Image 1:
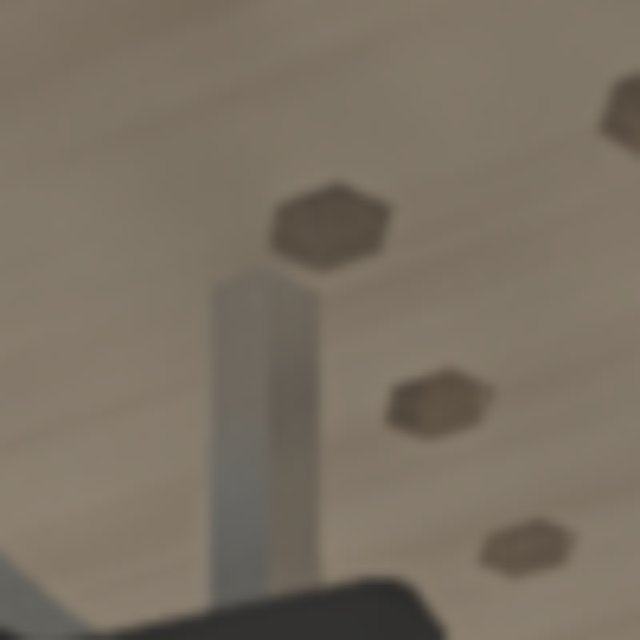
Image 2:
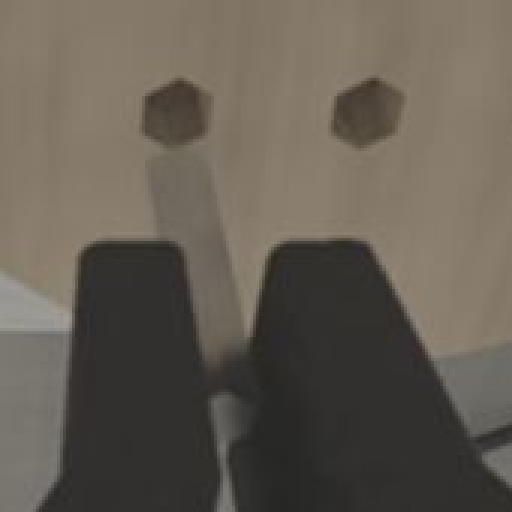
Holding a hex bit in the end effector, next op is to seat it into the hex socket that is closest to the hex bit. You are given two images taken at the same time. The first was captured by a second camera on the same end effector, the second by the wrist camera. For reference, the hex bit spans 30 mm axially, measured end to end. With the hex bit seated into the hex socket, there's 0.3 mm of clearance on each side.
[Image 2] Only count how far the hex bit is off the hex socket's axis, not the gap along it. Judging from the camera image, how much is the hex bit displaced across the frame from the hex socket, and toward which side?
1.4 mm toward the left

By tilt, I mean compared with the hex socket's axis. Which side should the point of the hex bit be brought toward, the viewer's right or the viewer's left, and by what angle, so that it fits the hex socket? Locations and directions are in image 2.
The viewer's left, 2°

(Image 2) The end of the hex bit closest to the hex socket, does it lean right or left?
It leans right.

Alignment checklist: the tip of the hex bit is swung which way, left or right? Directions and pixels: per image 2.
right

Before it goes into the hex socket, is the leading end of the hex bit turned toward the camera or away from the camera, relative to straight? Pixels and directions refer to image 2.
toward

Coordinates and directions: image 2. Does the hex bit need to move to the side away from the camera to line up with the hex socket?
No

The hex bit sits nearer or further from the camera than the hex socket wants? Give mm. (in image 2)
Further, 3.7 mm.

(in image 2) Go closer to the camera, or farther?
Closer.
